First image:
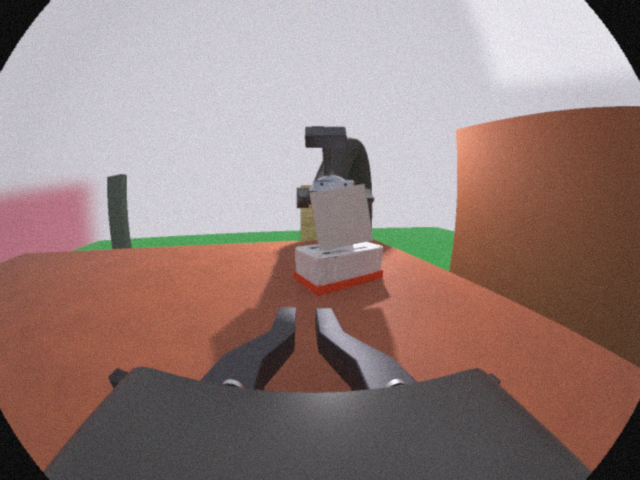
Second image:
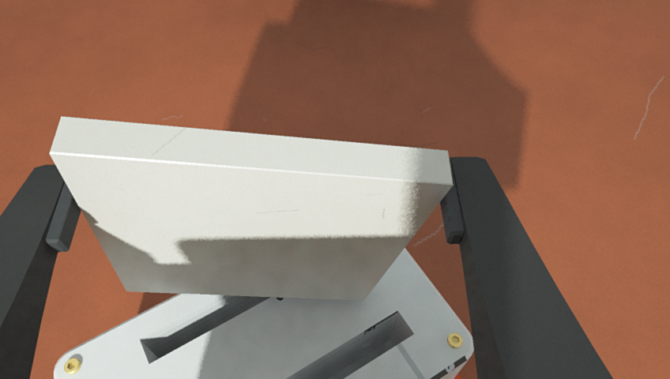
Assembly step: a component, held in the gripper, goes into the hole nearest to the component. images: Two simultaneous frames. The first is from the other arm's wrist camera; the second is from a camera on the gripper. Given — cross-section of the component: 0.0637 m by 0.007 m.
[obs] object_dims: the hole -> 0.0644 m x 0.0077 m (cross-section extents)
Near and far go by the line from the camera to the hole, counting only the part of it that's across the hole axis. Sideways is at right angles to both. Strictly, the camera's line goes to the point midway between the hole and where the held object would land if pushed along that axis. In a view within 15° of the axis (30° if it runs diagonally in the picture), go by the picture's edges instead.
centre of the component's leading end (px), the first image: [346, 245]
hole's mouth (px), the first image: [346, 250]
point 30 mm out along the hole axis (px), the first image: [347, 224]
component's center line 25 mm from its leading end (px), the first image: [343, 224]
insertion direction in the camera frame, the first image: [0.00, 0.98, 0.20]
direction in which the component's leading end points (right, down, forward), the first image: [0.17, 0.98, 0.12]
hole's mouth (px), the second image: [253, 292]
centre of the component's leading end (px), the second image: [250, 284]
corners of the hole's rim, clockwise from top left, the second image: [139, 339], [342, 231], [355, 250], [149, 364]
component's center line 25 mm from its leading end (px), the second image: [254, 249]
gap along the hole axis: 6.0 mm
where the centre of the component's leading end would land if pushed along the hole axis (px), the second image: [253, 292]
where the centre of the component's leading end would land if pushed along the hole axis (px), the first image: [346, 250]

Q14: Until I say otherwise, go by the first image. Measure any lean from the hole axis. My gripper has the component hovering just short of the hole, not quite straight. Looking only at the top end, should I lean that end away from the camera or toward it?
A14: Toward the camera.

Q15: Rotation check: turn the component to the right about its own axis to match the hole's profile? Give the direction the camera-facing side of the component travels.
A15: yes

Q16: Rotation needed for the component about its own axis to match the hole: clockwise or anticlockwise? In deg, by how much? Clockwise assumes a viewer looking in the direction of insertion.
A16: 29.8° anticlockwise

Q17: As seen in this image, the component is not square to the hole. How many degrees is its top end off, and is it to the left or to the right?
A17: 10.7 degrees, to the left

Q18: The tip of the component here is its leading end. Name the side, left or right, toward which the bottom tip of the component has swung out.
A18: right

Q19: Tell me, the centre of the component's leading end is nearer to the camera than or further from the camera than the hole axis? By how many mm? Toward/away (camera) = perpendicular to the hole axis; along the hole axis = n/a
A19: 0.0 mm

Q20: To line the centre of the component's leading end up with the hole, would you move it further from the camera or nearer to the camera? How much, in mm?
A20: 0.0 mm

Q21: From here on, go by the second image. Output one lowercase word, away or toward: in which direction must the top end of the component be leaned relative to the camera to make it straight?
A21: away
